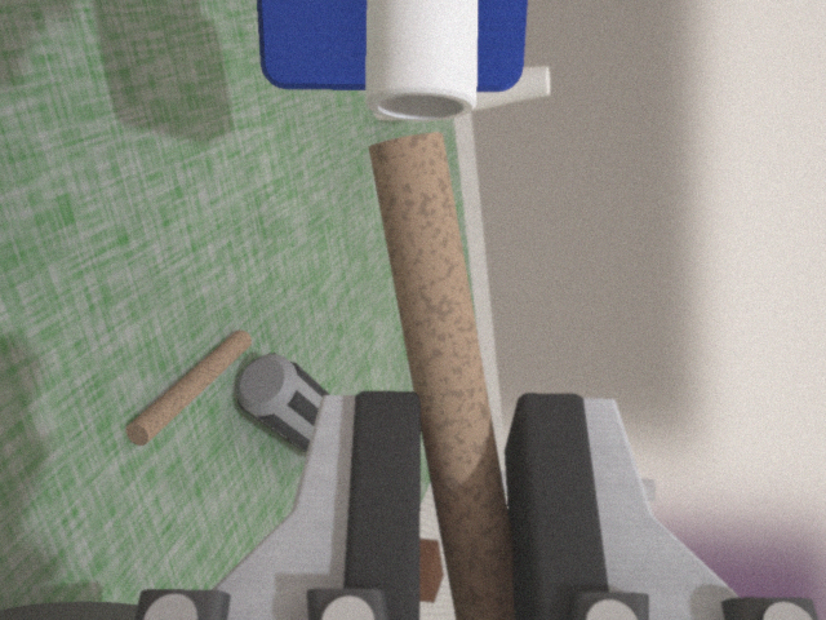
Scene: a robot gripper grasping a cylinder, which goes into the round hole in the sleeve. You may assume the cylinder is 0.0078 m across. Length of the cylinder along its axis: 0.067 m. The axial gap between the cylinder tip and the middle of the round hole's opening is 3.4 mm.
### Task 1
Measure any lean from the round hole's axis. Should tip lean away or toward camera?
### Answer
away

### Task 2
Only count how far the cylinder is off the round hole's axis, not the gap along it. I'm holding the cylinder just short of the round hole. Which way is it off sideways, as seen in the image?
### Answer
Left.

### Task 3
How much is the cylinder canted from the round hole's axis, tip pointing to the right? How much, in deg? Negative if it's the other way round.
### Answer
-11

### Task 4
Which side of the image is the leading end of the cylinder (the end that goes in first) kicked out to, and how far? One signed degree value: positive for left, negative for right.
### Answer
11°
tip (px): (405, 140)
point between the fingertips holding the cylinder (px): (465, 422)
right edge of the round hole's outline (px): (463, 108)
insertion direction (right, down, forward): [0.01, -1.00, 0.01]
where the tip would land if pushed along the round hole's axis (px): (406, 107)
